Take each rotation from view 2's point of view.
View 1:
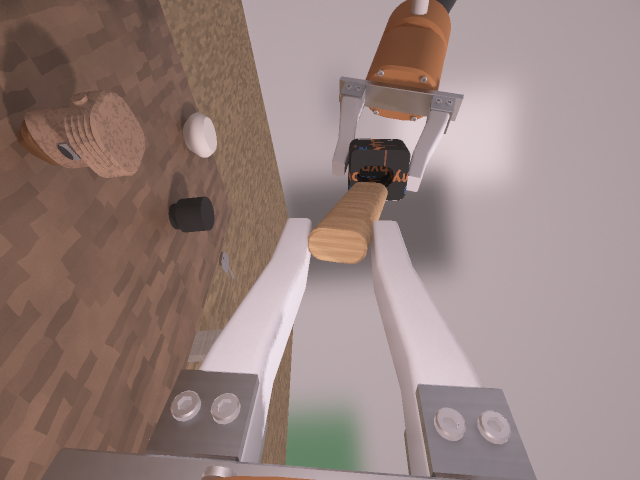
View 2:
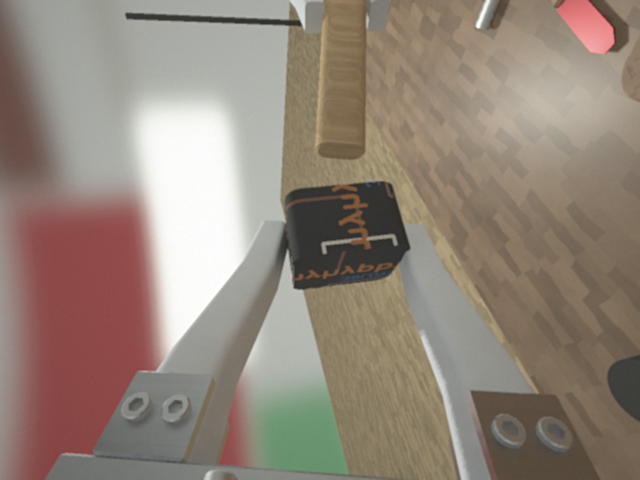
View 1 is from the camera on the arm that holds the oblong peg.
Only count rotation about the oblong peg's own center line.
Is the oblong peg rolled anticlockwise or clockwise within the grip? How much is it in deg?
anticlockwise, 1°
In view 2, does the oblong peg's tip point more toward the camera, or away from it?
toward
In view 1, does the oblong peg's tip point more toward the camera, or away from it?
away
